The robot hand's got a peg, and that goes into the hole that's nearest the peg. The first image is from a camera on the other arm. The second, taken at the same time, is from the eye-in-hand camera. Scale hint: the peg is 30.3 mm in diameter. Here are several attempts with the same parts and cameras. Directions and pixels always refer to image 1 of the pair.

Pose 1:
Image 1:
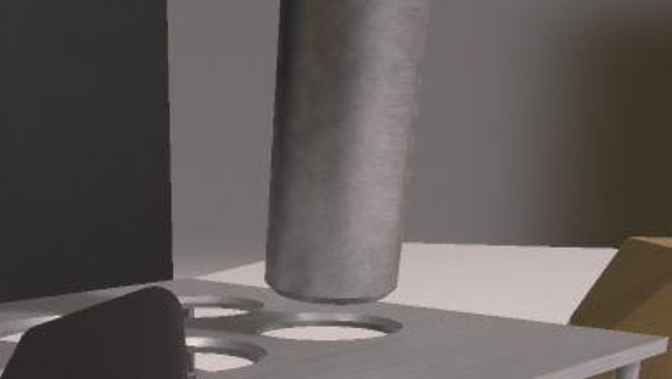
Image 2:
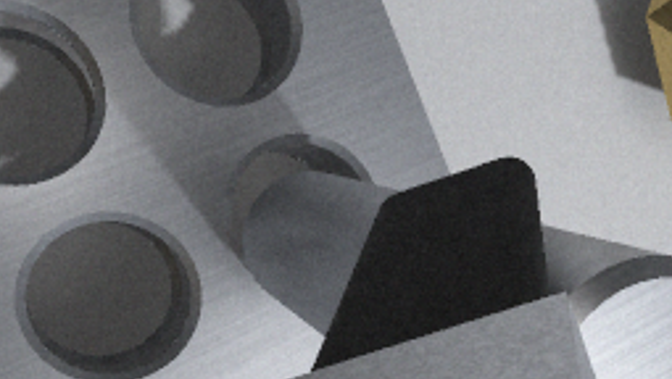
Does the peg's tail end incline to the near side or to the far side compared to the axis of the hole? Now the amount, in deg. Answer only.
6° to the near side
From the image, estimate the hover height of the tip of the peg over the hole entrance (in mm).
9

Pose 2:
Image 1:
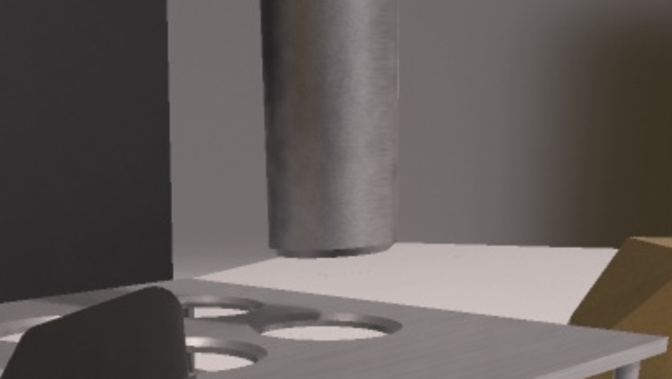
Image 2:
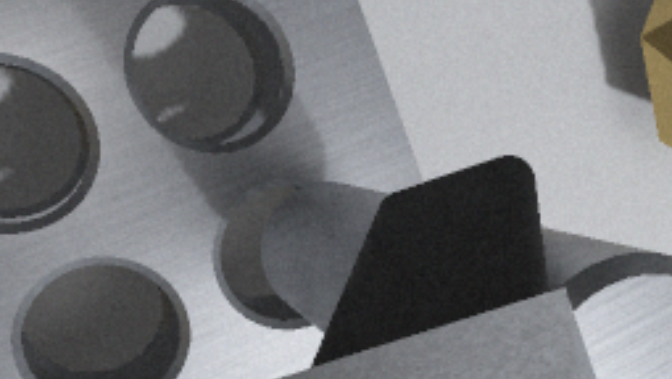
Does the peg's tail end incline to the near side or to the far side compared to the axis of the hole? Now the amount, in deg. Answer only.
0°
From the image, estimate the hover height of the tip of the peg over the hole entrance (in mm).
17

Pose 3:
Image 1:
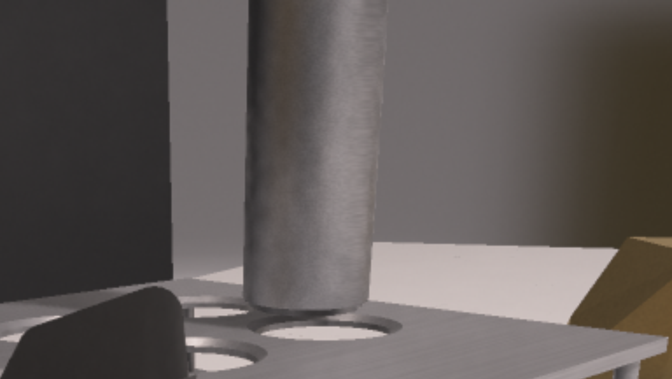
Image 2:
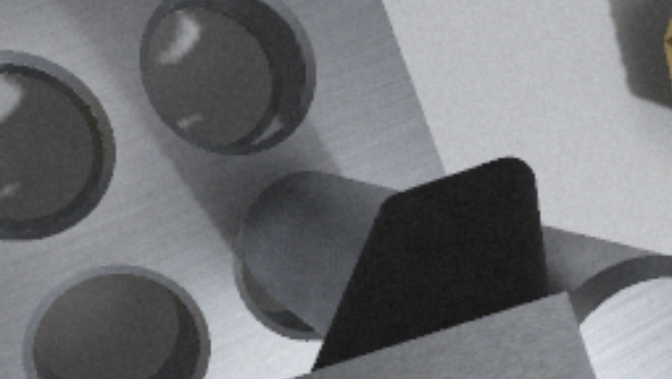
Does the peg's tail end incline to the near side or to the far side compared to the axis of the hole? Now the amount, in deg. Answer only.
3° to the near side
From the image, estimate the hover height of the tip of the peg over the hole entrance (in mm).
4

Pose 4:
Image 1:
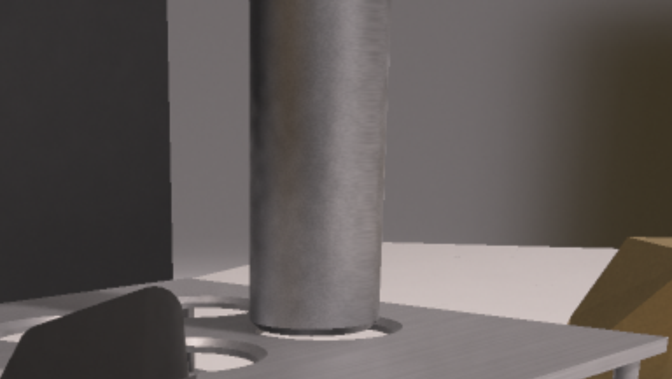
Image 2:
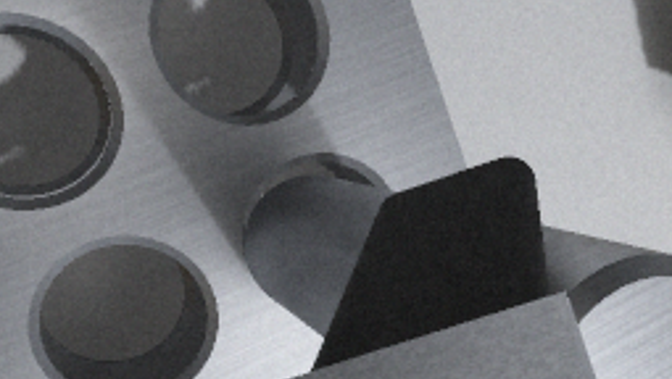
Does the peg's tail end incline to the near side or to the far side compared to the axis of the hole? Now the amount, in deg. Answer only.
0°
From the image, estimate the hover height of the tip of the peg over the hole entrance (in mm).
0
